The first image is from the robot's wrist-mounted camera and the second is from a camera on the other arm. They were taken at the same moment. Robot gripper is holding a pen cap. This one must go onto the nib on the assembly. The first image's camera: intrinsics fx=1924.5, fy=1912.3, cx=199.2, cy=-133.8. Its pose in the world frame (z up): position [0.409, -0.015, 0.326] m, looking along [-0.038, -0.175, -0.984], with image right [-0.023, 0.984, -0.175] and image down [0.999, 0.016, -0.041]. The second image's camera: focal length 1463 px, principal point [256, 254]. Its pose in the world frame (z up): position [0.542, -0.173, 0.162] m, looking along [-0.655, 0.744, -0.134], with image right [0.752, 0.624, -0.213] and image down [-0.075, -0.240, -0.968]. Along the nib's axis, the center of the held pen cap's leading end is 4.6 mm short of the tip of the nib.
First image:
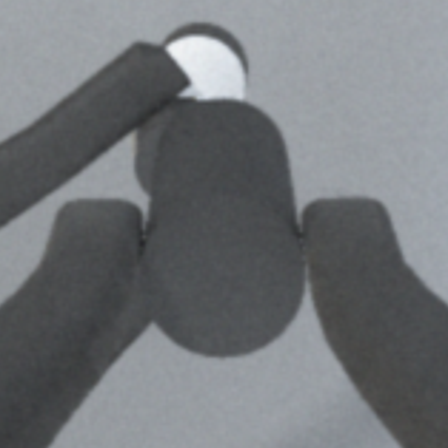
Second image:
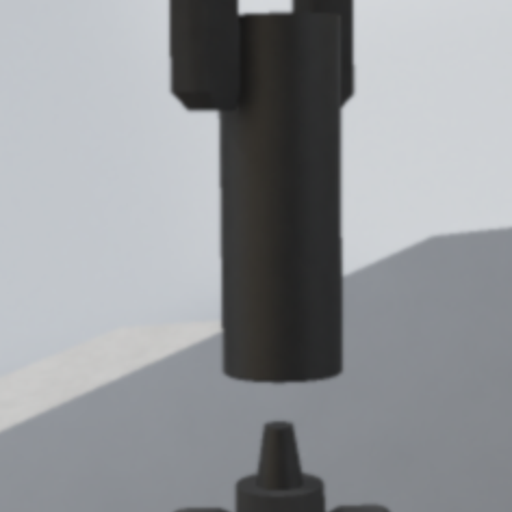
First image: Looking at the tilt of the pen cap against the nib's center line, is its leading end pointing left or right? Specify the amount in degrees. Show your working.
Leading end at [221, 161]
30 mm back along its center line: [222, 240]
If it were straight, that would be at [208, 247]
The difference has a component of 11.8 px right
At about 11.14 px/mm, that's 11.8 / 11.14 = 1.1 mm
Its tail end leans asin(1.1 / 30) = 2° that way, so its leading end points left
Final answer: 2° left
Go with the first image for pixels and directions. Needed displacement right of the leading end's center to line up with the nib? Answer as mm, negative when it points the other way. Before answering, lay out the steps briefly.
Leading end at [221, 161], nib at [174, 181]
Gap along the axis ≈ 4.6 mm
Pushed straight on, it lands at [223, 150]
Its miss has a component of 42.3 px right
Scale that way ≈ 9.27 px/mm
Offset = 42.3 / 9.27 = 4.6 mm
Final answer: -4.6
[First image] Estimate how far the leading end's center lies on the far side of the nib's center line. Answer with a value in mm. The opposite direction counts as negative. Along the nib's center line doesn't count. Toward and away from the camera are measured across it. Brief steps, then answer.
The first image: leading end at [221, 161], nib at [174, 181]
The second image: leading end at [282, 372], nib at [278, 424]
Let g be the gap along the axis, d the offset away from the first image's camera, and s the offset to the right in the first image
s ≈ 4.6 mm
In the first image it looks -3.1 mm out along the axis: 0.27 g + 0.96 d - 0.04 s = -3.1
In the second image it looks 6.0 mm out along the axis: 0.97 g - 0.19 d + 0.16 s = 6.0
Solving: g = 4.6 mm, d = -4.3 mm
Final answer: -4.3
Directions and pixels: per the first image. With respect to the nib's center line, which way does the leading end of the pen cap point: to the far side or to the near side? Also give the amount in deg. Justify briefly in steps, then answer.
Leading end at [221, 161]
30 mm back along its center line: [222, 240]
If it were straight, that would be at [208, 247]
The difference has a component of 9.1 px to the near side
At about 10.76 px/mm, that's 9.1 / 10.76 = 0.8 mm
Its tail end leans asin(0.8 / 30) = 2° that way, so its leading end points to the far side
Final answer: 2° to the far side
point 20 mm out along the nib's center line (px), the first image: [161, 235]
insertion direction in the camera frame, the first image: [0.05, -0.10, 0.99]
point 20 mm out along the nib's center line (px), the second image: [274, 249]
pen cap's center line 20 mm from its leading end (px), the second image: [280, 201]
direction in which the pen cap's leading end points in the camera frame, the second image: [0.01, 1.00, 0.09]
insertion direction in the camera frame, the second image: [0.02, 0.99, 0.13]
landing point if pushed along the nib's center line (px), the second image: [283, 411]
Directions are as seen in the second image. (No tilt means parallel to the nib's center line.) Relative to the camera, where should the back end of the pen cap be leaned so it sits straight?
Toward the camera
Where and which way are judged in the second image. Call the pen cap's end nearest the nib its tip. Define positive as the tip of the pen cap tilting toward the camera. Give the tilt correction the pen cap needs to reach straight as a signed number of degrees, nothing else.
-3
